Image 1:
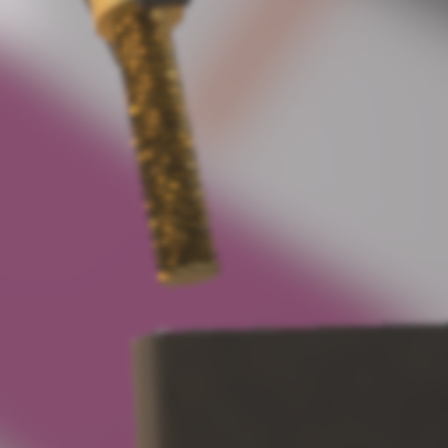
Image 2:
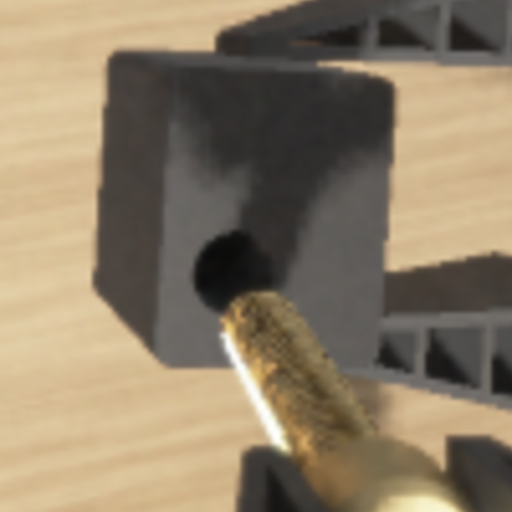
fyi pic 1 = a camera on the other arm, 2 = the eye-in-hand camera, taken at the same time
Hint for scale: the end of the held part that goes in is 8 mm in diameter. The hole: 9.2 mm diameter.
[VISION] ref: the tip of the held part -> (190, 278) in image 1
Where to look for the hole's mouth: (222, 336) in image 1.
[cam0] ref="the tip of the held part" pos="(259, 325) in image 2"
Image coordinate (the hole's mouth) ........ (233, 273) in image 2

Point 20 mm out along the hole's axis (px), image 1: (210, 173)
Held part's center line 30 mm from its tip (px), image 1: (147, 61)
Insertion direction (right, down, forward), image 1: [0.03, 0.97, -0.23]
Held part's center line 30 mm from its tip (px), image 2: (347, 473)
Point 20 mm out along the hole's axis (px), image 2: (310, 328)
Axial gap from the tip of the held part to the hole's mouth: 7.0 mm
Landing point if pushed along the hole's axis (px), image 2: (235, 306)
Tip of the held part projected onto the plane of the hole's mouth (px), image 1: (194, 337)
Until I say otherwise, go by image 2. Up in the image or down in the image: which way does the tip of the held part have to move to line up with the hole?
Up
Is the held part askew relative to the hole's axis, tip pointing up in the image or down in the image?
Up
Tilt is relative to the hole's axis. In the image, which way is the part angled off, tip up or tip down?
Tip up
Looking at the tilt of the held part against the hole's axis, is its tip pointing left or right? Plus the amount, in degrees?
Right, 8.3 degrees
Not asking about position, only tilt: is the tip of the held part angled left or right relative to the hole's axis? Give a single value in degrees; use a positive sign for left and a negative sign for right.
-8.3
